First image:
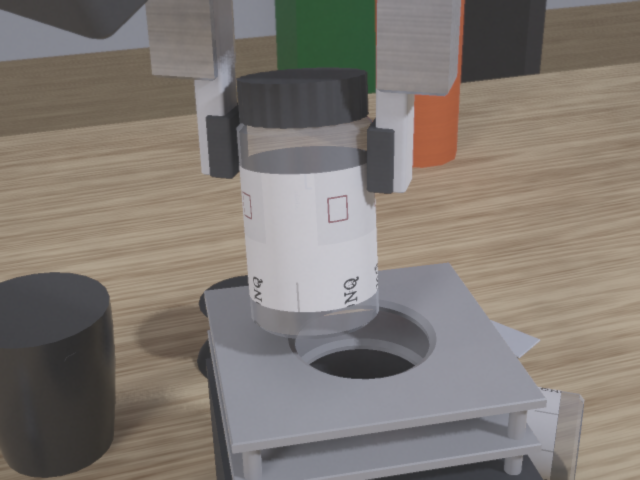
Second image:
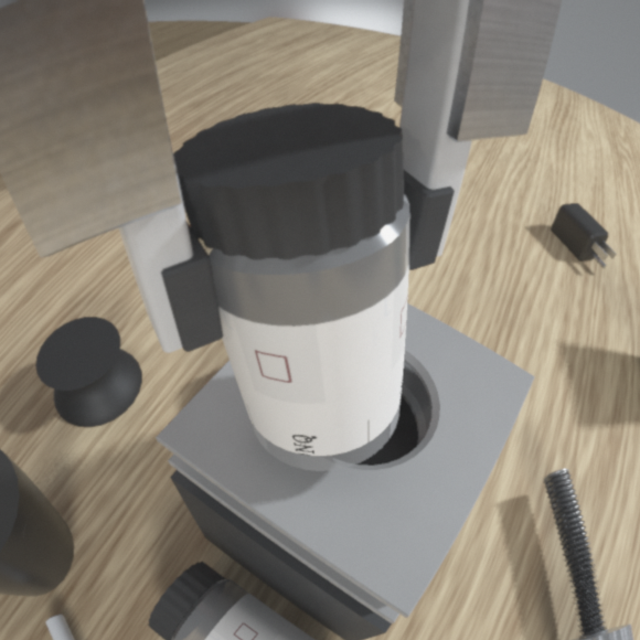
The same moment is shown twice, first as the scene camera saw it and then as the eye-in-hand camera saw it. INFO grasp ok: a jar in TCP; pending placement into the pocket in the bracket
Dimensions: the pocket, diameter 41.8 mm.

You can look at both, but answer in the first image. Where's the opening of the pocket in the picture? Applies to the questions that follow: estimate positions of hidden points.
(362, 335)
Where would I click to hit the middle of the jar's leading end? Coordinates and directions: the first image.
(315, 316)
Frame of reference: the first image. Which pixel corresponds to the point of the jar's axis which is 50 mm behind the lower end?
(306, 157)
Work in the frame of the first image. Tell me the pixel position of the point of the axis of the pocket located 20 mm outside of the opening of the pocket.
(362, 279)
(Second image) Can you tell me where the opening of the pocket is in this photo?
(363, 396)
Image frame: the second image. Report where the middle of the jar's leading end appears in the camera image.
(325, 409)
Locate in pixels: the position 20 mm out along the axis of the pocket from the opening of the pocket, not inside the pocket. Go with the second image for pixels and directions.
(374, 354)
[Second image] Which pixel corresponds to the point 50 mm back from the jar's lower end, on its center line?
(303, 252)
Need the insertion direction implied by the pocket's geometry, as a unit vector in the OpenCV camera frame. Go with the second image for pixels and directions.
[0.05, 0.49, 0.87]
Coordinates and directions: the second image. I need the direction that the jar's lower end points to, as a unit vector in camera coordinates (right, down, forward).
[0.19, 0.57, 0.80]
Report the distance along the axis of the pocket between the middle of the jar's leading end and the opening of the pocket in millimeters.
6.0 mm
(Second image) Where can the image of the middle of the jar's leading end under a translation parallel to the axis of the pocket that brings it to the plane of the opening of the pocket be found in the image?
(323, 420)
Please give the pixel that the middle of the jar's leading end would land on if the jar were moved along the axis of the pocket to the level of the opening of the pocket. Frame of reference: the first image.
(315, 332)
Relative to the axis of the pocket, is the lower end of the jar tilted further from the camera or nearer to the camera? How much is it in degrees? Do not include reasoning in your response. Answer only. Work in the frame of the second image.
Nearer, 4°
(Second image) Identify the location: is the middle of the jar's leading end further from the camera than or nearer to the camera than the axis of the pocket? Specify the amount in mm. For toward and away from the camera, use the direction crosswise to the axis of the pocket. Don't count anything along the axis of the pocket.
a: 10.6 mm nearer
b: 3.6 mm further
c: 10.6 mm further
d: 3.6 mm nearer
a
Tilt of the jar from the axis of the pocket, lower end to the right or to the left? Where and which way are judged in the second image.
Right
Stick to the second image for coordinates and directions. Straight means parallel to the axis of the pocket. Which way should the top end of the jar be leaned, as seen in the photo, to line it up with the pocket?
Right
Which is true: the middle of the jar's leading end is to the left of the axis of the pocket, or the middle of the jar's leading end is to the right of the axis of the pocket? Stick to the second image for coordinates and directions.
Left
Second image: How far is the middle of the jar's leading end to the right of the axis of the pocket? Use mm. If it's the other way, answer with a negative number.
-9.8
